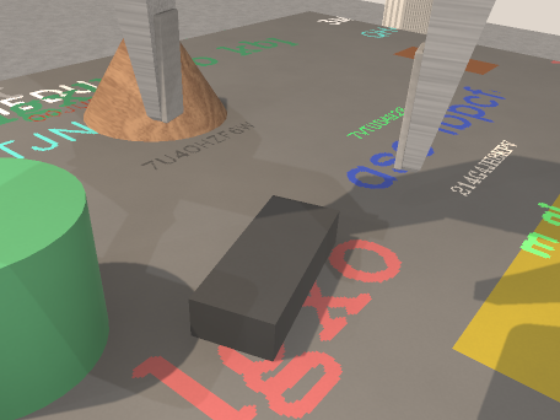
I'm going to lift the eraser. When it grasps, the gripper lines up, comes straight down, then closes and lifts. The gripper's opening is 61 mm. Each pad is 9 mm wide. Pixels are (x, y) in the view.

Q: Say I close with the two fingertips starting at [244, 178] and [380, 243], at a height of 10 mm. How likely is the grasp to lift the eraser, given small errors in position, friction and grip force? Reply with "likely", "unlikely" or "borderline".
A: borderline
